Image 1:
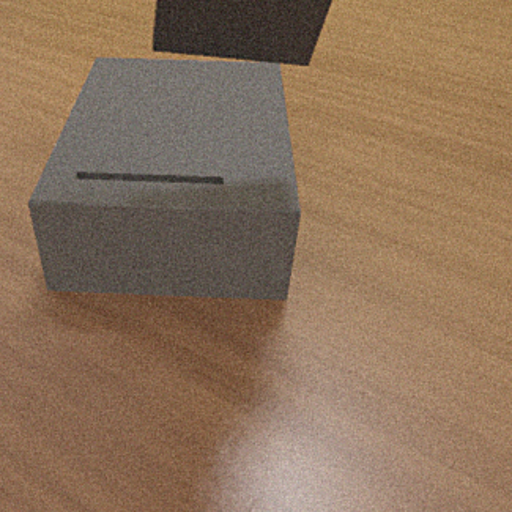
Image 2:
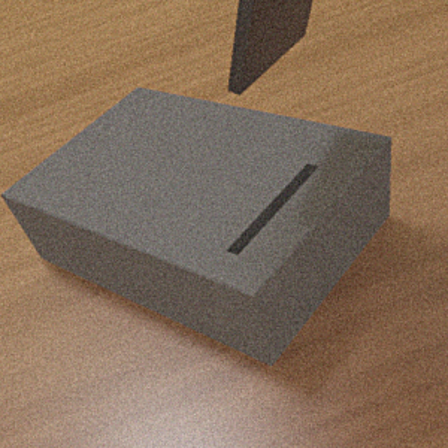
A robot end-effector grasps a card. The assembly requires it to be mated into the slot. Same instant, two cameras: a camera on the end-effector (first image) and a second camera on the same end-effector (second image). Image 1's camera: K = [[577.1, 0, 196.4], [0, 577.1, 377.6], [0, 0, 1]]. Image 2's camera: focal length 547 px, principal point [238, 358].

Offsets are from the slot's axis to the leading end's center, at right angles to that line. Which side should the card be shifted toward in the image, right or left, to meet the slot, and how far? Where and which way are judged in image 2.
Left, 2.8 mm
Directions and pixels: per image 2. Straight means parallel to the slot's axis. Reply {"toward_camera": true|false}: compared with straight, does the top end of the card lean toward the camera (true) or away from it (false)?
{"toward_camera": true}
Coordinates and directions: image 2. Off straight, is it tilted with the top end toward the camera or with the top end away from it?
Top toward
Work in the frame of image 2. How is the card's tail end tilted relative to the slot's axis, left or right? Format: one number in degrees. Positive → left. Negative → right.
-18.9
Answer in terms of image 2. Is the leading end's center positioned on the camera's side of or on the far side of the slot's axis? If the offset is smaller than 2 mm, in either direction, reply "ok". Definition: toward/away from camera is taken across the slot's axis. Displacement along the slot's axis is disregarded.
far side
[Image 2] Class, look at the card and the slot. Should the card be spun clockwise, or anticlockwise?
clockwise
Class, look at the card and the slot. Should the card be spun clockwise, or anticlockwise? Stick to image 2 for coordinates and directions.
clockwise
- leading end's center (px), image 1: [231, 55]
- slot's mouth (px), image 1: [149, 178]
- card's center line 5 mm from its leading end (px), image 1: [238, 23]
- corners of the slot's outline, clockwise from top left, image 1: [77, 171], [223, 176], [223, 184], [74, 179]
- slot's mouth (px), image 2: [274, 206]
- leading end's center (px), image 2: [269, 61]
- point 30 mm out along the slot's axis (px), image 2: [240, 8]
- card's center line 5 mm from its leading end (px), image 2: [275, 28]
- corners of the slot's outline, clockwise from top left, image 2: [307, 163], [319, 166], [237, 255], [225, 250]
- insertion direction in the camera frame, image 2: [0.19, 0.59, 0.78]
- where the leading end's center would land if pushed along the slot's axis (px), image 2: [283, 156]
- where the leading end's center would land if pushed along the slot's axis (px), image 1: [225, 161]
